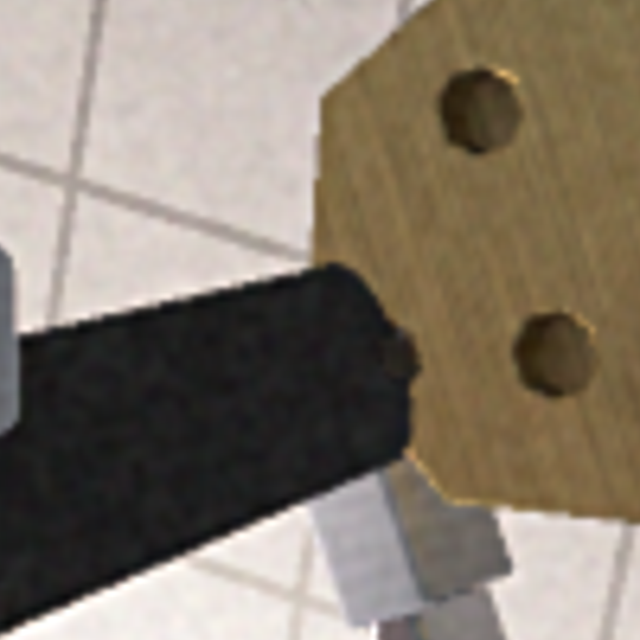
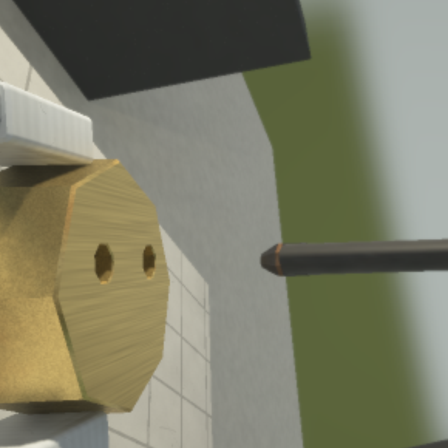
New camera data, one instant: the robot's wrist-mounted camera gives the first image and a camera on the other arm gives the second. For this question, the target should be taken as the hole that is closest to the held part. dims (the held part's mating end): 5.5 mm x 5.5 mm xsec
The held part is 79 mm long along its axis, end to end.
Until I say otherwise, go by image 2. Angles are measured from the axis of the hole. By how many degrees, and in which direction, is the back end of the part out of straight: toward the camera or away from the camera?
8°, toward the camera
